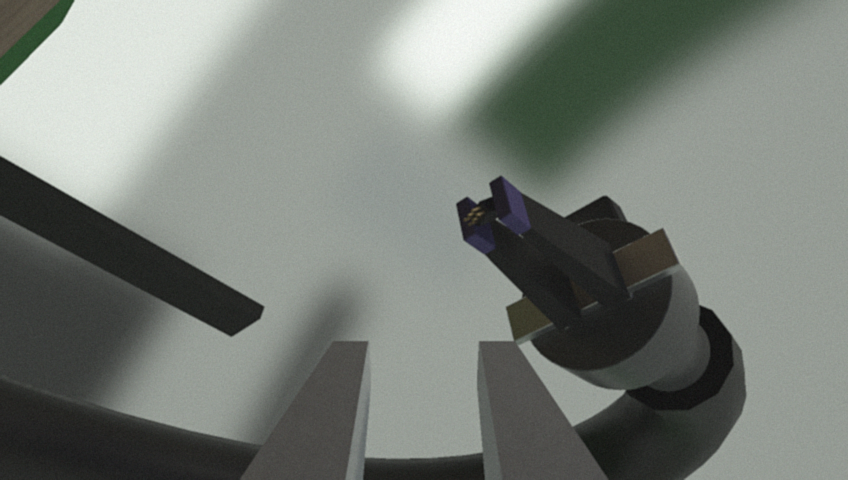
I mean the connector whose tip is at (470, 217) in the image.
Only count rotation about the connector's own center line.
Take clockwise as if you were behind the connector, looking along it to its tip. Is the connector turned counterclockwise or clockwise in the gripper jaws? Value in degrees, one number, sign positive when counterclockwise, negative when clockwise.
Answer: -18
